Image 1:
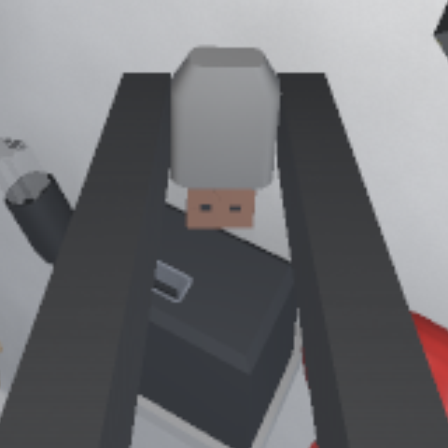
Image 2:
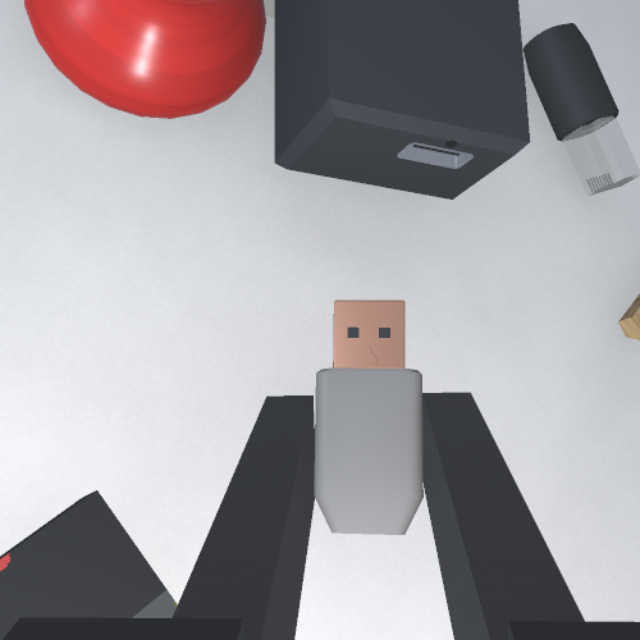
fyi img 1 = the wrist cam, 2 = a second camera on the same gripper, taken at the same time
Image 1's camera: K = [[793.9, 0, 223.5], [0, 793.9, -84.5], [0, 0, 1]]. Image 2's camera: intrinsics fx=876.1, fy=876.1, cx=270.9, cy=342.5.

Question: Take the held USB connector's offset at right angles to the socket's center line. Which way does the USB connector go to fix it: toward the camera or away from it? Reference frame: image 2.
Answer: Away from the camera, 7 mm.

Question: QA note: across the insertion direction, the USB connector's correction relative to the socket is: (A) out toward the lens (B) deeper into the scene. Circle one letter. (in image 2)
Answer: B

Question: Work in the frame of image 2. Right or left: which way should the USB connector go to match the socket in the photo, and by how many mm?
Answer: Right, 13 mm

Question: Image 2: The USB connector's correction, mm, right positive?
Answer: 13 mm

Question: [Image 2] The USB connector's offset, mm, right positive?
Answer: -13 mm

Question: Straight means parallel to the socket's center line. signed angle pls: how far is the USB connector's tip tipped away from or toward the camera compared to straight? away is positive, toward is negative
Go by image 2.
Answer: -4°

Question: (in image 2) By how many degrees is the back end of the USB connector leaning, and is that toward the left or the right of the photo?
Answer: 2°, toward the left.
